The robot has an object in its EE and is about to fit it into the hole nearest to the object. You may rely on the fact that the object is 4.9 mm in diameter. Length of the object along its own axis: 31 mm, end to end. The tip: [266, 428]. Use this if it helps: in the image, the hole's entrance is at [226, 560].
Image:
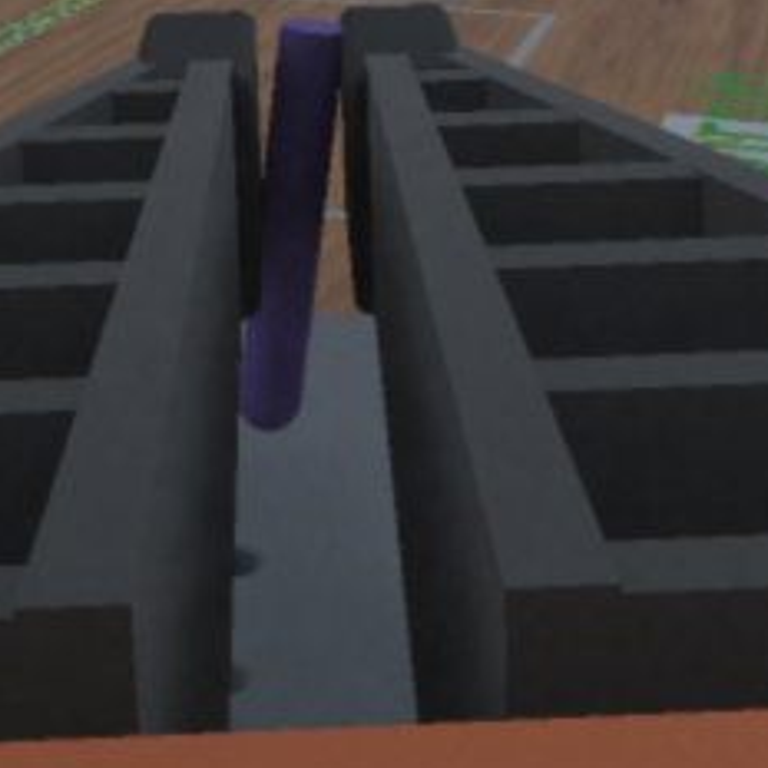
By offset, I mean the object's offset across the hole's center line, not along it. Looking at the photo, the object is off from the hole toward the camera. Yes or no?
Yes
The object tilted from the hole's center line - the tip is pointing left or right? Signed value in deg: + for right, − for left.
-5
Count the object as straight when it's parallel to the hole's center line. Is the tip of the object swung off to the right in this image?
No.
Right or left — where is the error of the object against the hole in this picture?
Right
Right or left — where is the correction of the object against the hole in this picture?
Left
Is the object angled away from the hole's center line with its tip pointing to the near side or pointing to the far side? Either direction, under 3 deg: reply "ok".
ok
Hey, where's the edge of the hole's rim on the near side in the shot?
[226, 575]
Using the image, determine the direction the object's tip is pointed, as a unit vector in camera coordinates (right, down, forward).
[-0.12, 0.96, 0.25]
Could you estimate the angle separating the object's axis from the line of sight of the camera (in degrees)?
67
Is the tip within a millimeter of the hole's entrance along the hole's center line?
No
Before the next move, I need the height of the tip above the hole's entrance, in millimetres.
11.9
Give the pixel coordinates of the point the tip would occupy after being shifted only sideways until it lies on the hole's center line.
[228, 417]
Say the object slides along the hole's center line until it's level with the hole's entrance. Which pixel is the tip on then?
[263, 572]
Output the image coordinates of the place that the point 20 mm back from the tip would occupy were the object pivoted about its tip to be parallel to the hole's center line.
[270, 174]
